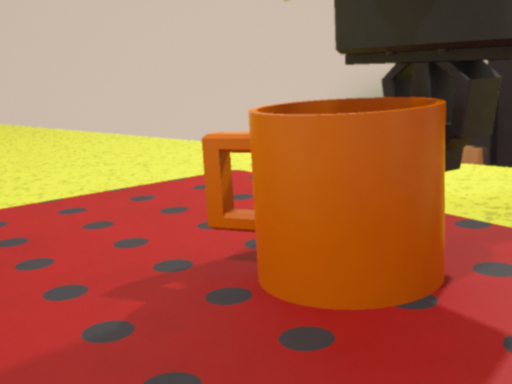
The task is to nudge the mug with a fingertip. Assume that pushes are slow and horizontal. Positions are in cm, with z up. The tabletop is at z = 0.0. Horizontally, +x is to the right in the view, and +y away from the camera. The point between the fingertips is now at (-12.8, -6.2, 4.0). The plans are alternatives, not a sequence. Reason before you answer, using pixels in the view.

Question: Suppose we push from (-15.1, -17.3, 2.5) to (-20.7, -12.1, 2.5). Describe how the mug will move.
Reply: Center of mass: (335, 205)
Path: (462, 274) to (289, 239)
Looking along the push, its line passes 3.5 cm left of the center of mass.
Pushing on the left turns it clockwise.
Answer: It slides, and turns clockwise by about 40° (seen from above).

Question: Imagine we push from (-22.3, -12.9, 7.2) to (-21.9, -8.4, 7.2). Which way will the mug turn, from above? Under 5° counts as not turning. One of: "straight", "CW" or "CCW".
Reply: Center of mass: (335, 205)
Path: (243, 132) to (253, 120)
Looking along the push, its line passes 3.6 cm left of the center of mass.
Pushing on the left turns it clockwise.
Answer: CW
